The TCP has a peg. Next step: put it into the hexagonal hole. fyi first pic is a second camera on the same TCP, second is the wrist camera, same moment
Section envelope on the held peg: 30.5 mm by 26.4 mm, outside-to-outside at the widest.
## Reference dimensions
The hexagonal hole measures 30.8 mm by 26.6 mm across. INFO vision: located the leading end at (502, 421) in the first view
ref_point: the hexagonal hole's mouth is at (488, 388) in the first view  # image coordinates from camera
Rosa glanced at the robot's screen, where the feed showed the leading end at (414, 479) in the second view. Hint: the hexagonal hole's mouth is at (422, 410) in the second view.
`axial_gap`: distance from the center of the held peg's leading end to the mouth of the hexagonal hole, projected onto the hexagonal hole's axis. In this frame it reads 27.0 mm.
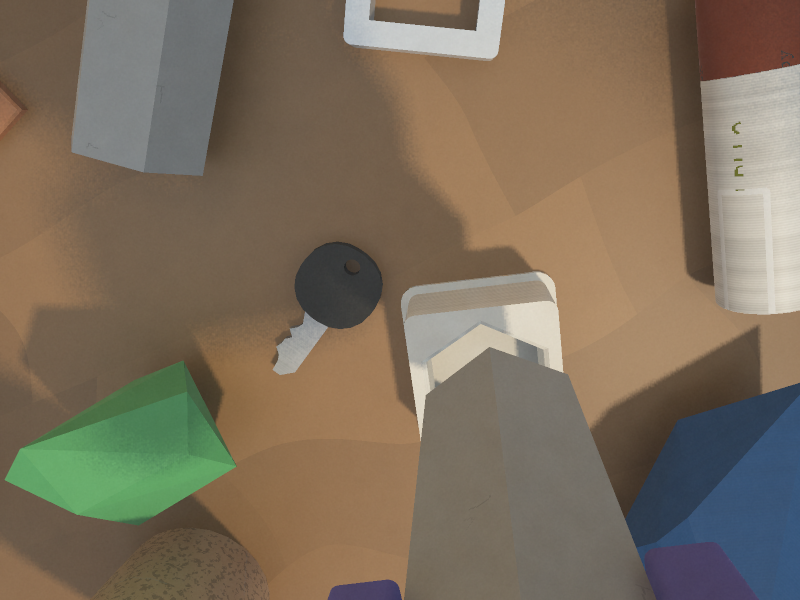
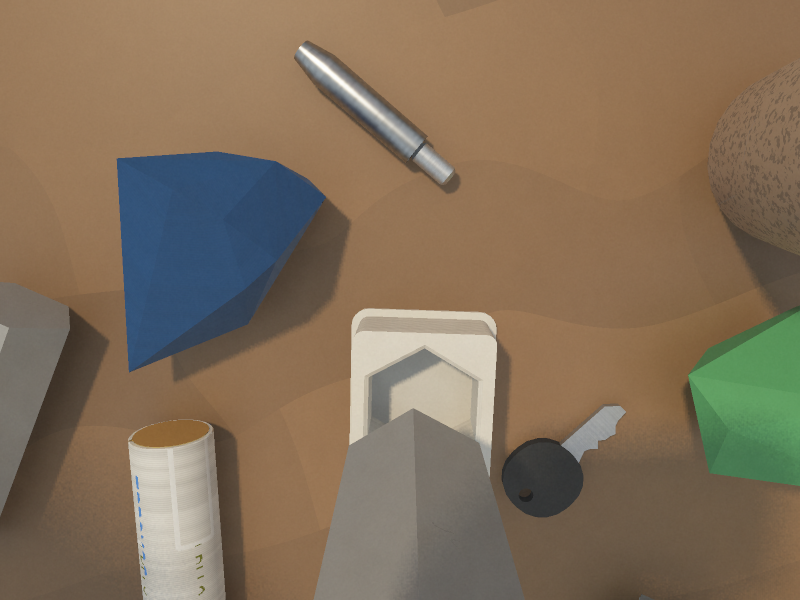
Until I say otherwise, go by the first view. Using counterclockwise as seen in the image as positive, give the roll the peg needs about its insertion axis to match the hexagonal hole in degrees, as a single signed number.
-3

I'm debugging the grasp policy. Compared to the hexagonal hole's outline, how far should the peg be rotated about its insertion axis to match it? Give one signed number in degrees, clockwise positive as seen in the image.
3°

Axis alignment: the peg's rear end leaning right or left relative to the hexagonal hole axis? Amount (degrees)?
1° left

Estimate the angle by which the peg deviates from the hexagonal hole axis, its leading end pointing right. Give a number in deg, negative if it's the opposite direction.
1

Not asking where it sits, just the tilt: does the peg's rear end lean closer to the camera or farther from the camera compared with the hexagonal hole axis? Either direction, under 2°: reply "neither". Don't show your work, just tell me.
neither

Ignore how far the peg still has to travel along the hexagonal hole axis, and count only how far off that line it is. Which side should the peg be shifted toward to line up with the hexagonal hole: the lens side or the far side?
the far side

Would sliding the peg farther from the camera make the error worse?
No

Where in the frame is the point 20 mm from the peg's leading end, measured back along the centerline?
(510, 481)

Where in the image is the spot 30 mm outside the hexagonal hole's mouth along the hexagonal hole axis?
(496, 454)

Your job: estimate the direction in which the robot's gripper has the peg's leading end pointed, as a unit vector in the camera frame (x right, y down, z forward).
[0.08, -0.29, 0.95]

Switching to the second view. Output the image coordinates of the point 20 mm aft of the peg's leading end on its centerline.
(416, 529)

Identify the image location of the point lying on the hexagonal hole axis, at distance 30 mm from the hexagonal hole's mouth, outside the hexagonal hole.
(424, 462)

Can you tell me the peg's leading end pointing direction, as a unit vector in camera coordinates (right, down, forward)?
[0.01, -0.16, 0.99]

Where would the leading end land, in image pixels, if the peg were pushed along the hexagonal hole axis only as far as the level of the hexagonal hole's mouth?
(414, 430)

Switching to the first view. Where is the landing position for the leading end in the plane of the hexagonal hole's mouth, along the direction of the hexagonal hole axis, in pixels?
(493, 367)

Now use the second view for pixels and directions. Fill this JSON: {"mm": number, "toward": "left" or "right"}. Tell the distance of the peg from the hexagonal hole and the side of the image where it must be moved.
{"mm": 2, "toward": "right"}

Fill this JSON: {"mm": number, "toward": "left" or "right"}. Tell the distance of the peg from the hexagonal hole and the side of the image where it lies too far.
{"mm": 2, "toward": "left"}
